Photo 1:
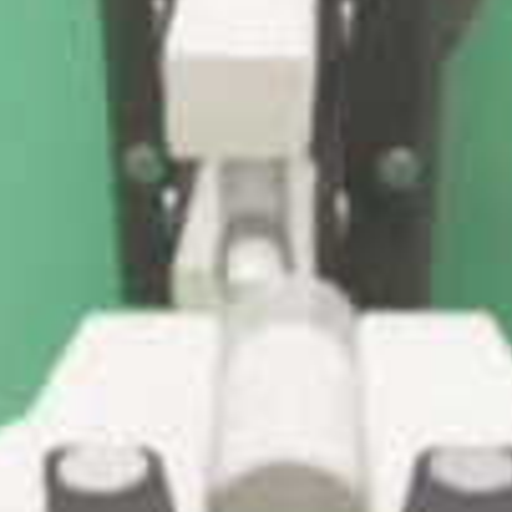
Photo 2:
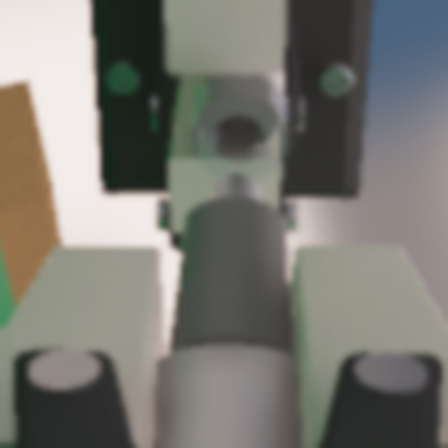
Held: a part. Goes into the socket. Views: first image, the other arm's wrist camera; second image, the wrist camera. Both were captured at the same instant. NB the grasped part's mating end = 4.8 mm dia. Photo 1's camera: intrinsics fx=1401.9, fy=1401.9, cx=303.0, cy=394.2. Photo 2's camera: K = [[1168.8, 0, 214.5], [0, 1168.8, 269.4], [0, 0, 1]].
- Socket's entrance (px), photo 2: (238, 139)
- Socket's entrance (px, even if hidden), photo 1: (291, 333)
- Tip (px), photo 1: (254, 299)
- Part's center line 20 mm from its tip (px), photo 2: (232, 307)

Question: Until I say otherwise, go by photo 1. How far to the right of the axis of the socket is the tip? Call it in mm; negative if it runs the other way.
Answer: -3

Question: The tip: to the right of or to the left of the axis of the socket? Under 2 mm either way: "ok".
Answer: Left
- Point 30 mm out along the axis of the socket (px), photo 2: (237, 296)
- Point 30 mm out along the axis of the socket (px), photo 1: (294, 180)
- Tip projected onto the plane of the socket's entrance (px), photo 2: (236, 166)
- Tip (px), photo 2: (236, 191)
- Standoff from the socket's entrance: 6 mm
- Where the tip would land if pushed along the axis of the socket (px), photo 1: (252, 335)
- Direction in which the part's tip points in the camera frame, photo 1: [0.03, 0.50, -0.86]
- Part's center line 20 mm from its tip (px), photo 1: (254, 201)
